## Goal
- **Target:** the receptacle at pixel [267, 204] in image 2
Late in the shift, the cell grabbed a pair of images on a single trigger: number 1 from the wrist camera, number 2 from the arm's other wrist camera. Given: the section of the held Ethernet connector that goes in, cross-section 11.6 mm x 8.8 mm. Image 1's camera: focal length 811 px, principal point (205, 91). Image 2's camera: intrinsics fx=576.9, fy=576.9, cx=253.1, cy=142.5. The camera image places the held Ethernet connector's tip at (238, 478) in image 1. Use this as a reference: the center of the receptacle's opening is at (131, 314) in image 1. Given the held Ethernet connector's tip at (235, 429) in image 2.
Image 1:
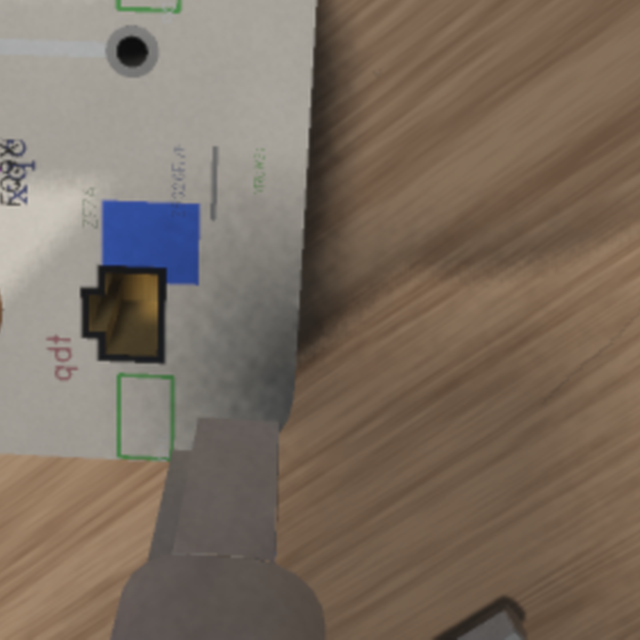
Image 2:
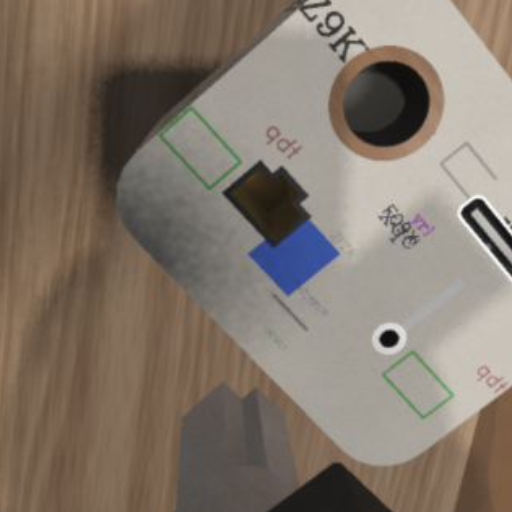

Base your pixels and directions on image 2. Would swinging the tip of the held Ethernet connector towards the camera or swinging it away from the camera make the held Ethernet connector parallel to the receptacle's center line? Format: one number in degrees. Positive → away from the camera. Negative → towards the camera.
-2.4

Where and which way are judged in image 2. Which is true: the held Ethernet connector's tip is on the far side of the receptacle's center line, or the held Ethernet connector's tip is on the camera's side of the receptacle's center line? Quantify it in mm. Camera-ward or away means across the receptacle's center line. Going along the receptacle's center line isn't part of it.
14.5 mm to the far side

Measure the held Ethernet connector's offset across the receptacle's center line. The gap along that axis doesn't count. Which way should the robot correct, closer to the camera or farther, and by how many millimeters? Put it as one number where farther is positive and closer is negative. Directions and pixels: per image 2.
-14.5 mm

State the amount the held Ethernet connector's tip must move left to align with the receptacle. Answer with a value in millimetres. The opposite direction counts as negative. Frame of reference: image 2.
-6.8

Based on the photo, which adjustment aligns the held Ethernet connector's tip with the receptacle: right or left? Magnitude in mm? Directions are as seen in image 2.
6.8 mm right
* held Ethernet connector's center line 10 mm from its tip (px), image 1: (228, 574)
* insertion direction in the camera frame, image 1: [0.04, -0.24, 0.97]
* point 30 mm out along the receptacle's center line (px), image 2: (279, 277)
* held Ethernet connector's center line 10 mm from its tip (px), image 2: (240, 493)
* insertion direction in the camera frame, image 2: [-0.03, -0.21, 0.98]
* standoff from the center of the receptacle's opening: 39.2 mm
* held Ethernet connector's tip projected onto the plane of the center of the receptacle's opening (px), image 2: (235, 282)
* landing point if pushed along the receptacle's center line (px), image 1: (239, 268)

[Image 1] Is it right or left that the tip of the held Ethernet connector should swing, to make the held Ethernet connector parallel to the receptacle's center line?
left
